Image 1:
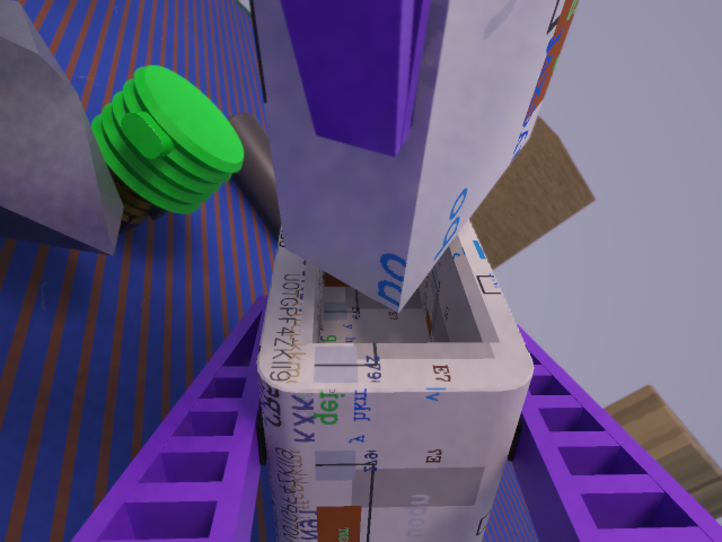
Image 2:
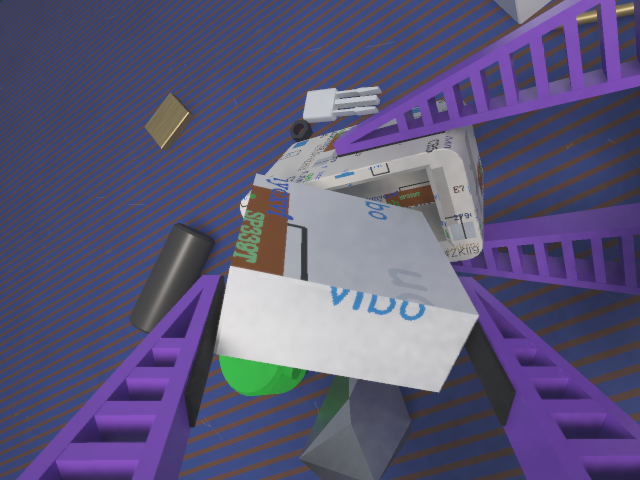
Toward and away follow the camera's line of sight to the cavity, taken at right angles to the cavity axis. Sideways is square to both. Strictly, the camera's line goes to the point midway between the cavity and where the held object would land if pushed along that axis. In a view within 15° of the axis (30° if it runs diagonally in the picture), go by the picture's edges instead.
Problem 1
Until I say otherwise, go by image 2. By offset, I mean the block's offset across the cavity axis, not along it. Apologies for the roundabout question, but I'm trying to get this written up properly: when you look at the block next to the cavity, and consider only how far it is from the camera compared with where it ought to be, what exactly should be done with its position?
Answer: Move it farther from the camera
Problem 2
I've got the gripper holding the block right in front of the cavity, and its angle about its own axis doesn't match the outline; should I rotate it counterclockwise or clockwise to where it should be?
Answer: Rotate it 36° counterclockwise.
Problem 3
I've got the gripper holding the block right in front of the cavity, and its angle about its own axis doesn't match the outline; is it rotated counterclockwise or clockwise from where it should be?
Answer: It's rotated 36° clockwise from where it should be.
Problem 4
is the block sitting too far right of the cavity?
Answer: no
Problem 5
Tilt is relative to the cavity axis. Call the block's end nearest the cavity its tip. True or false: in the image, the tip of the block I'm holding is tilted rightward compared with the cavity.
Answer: False
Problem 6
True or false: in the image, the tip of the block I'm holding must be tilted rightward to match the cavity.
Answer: True
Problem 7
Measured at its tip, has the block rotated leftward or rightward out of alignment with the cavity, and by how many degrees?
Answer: Leftward, 15°
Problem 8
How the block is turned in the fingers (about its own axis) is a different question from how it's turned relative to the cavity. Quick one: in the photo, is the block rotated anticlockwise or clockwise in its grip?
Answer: It's rotated clockwise in its grip.
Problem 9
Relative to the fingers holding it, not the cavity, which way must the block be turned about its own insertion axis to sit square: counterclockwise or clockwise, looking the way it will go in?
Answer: Counterclockwise
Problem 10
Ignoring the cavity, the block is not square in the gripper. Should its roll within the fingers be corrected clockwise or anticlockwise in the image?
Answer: Anticlockwise
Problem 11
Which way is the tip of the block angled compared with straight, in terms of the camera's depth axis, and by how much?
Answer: Away from the camera, 13°
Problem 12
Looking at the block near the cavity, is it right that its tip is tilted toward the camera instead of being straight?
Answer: No
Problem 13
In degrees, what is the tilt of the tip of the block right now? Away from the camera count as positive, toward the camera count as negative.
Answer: +13°
